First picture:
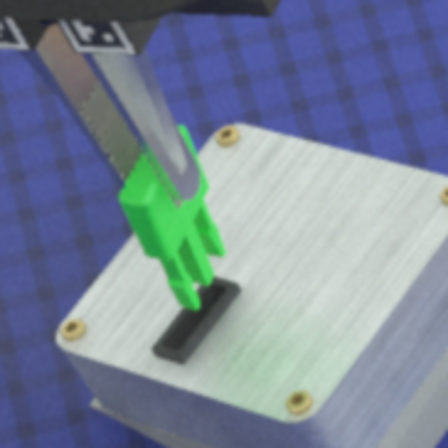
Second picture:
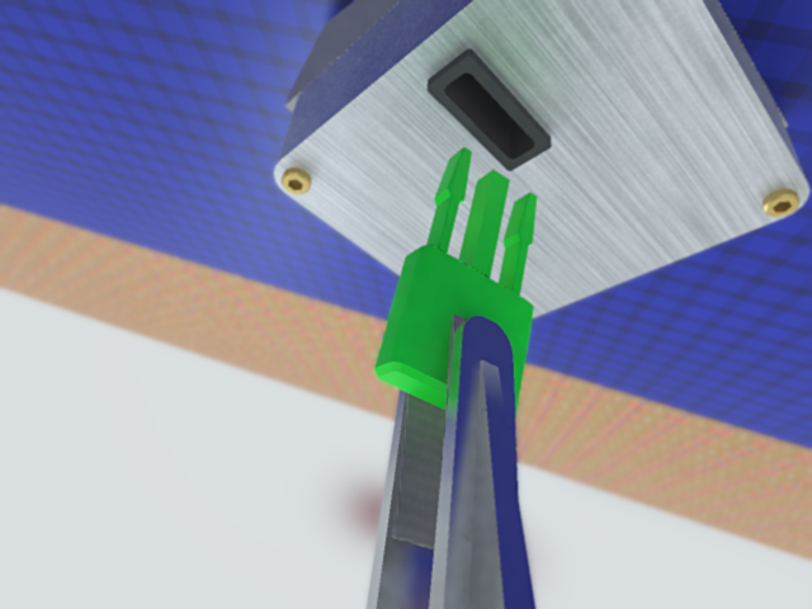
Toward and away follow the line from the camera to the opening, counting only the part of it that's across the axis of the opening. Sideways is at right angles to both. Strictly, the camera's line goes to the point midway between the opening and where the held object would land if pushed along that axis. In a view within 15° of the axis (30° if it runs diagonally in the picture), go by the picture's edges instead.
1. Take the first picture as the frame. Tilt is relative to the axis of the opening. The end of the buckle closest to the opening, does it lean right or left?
It leans left.
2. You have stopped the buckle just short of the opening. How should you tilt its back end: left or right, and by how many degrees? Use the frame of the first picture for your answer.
Left, 5°
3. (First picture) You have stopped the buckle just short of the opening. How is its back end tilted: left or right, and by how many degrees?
Right, 5°
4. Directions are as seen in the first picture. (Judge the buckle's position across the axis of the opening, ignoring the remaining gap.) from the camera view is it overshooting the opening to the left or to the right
to the right
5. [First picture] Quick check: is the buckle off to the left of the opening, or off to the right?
It's off to the right.
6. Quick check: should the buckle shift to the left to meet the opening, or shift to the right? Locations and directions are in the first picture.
It should shift to the left.
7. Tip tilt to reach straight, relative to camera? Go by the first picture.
10° toward the camera.
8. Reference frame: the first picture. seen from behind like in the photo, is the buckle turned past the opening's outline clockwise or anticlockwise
anticlockwise
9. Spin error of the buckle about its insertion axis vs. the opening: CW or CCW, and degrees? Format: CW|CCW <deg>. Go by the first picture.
CCW 12
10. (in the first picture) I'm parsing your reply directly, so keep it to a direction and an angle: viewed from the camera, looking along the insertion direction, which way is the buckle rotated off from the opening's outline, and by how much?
counterclockwise 12°
